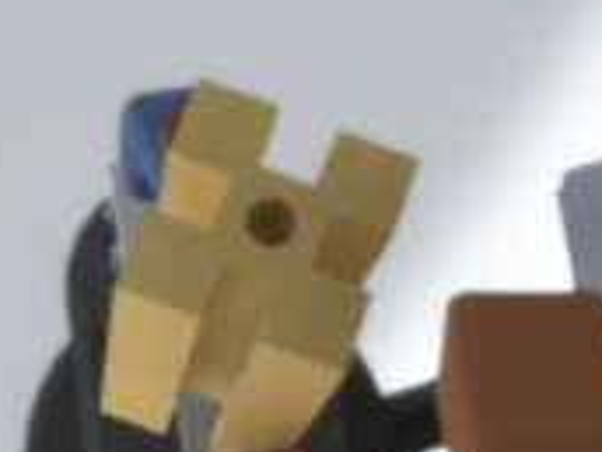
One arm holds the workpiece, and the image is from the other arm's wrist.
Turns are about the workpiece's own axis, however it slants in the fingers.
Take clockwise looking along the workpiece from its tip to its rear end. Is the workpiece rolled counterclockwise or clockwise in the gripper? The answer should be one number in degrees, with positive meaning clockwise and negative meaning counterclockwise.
+29
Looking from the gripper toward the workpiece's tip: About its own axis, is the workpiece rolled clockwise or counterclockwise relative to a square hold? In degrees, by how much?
29 deg counterclockwise
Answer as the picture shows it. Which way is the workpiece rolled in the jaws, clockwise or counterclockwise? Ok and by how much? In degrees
29 deg clockwise
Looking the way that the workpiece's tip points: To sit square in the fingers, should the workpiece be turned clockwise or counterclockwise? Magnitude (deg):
29 deg clockwise
